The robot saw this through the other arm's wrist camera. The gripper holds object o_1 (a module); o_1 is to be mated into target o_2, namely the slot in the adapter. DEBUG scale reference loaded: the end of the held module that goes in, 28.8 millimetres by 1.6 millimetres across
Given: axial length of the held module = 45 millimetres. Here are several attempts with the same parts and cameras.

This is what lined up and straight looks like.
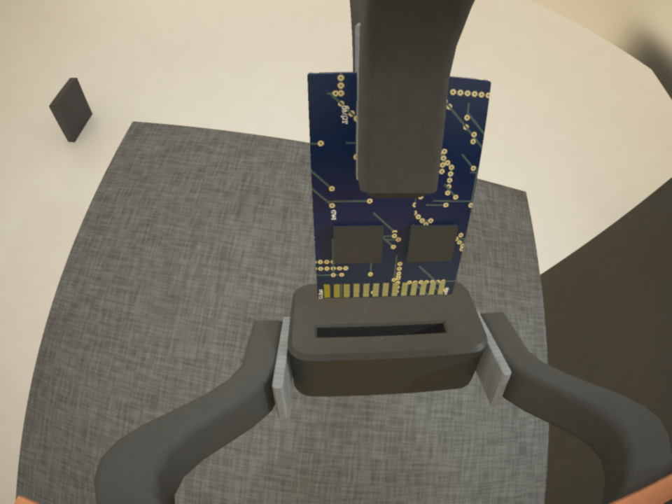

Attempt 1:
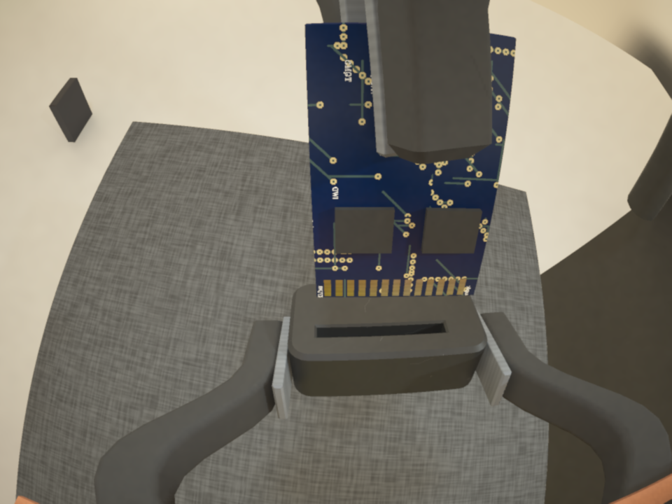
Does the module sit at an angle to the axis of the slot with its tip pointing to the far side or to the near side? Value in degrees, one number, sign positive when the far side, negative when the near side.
-3
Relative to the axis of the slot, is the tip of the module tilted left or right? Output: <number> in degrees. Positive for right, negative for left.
+1
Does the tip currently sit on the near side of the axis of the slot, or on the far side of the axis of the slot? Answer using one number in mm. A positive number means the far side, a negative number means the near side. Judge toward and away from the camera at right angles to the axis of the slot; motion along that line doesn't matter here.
-8.3
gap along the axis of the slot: 18.6 mm

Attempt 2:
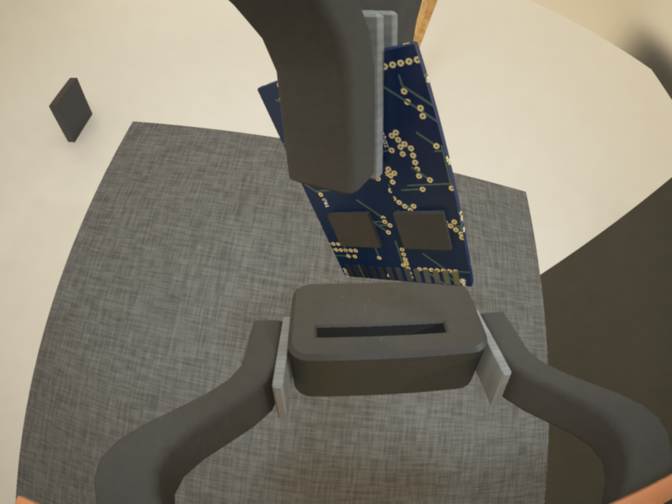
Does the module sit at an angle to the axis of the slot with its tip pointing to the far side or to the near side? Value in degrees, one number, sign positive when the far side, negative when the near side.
+5
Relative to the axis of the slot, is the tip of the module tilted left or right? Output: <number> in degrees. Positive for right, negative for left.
+19
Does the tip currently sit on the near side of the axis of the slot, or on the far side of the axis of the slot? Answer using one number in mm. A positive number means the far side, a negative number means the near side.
+1.1
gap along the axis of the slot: 14.7 mm

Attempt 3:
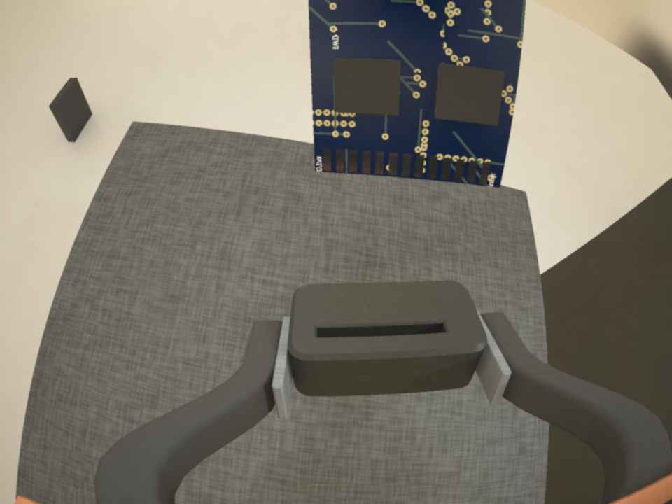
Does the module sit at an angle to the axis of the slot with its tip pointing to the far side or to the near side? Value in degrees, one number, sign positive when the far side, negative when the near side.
0
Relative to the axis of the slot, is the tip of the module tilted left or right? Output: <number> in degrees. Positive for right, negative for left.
0
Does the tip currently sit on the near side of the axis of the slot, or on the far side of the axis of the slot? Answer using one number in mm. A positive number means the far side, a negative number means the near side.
-5.6
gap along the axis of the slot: 40.4 mm
